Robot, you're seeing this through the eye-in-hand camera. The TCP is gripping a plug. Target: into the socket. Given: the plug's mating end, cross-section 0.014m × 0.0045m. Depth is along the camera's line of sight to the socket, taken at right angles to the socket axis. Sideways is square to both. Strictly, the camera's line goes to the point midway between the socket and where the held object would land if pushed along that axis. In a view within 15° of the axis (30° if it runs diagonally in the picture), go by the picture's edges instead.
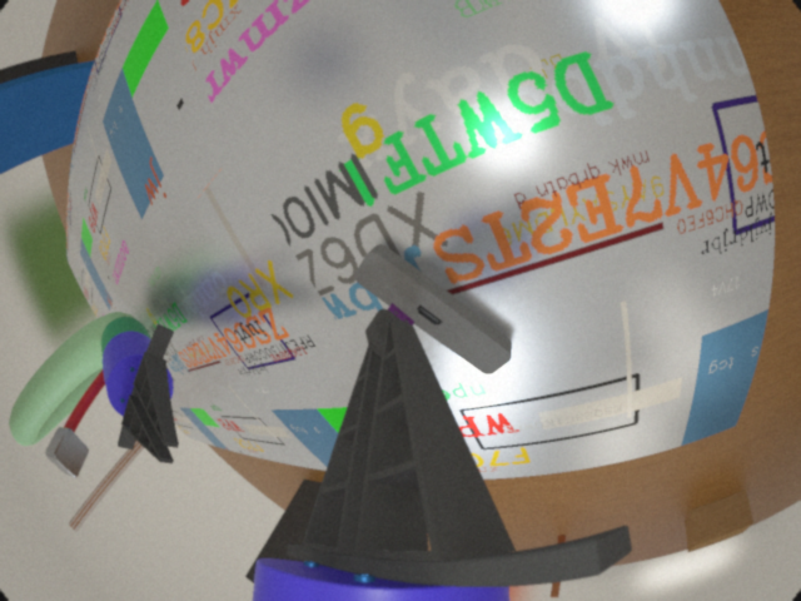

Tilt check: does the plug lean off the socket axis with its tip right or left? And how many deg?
Left, 2 degrees
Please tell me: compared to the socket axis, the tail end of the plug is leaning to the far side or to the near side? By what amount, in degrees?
Near side, 1 degree
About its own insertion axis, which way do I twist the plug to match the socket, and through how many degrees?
Counterclockwise, through 5 degrees.
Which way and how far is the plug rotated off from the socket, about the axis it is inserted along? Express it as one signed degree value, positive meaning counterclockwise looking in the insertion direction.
-5°
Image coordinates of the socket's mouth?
(429, 316)
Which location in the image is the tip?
(401, 314)
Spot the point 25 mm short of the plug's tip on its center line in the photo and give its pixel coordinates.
(383, 347)
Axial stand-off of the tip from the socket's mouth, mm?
7.4 mm
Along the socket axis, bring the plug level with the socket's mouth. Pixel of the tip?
(405, 306)
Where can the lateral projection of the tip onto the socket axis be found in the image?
(425, 324)
